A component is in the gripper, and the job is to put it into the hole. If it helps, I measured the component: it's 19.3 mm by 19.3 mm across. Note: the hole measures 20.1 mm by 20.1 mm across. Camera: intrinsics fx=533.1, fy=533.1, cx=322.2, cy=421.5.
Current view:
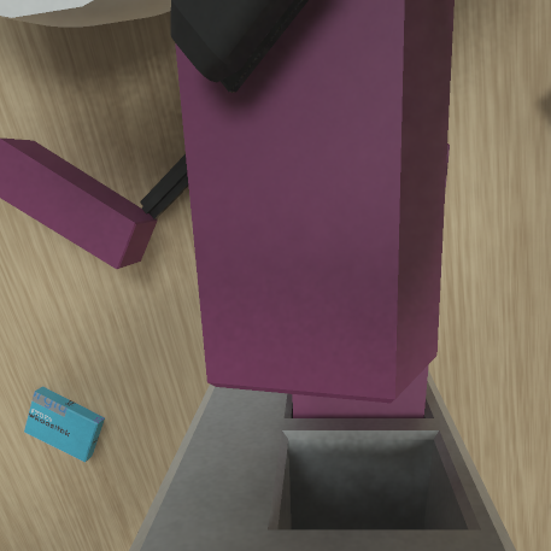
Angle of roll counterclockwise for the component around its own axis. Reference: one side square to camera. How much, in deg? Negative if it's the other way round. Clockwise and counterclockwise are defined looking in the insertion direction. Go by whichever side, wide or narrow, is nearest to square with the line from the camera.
-21
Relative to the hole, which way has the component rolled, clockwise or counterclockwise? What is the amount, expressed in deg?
clockwise, 22°
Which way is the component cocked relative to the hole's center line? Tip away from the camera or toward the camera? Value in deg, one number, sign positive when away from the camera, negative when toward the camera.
-8
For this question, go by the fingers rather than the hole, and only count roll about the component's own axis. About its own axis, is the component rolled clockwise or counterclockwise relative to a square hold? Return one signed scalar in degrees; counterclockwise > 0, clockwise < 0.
-7
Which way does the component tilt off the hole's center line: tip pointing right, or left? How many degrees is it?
right, 2°
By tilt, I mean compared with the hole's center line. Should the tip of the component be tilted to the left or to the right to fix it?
The tip should be tilted to the left.
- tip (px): (331, 372)
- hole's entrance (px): (366, 472)
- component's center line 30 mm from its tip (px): (326, 53)
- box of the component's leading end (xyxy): [215, 352, 431, 403]
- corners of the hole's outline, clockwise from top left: (288, 433), (434, 433), (470, 524), (277, 524)
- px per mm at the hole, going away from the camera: 4.4
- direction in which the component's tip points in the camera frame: [0.02, 0.95, 0.32]
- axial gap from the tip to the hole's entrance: 12.9 mm
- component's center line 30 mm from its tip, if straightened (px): (334, 41)
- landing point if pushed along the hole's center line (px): (331, 472)
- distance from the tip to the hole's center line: 4.3 mm
